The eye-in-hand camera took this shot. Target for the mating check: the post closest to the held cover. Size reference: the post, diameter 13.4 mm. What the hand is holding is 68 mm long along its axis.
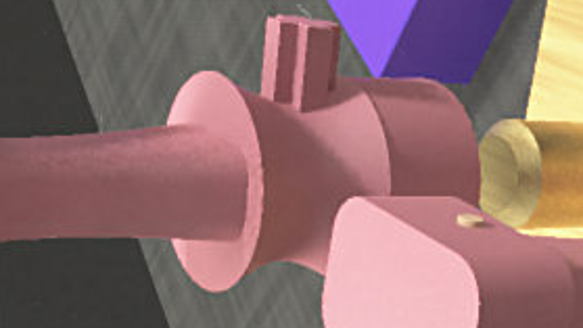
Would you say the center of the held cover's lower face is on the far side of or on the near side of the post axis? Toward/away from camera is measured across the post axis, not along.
near side
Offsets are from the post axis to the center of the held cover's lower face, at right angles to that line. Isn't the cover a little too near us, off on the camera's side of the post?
Yes
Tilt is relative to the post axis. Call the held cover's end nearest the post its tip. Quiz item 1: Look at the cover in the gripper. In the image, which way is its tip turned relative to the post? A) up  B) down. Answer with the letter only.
A
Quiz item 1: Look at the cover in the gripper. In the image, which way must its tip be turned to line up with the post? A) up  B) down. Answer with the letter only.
B
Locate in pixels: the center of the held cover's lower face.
(426, 174)
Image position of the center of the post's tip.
(494, 174)
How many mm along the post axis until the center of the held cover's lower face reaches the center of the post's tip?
10.4 mm
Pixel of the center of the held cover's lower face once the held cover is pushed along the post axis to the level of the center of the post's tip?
(503, 175)
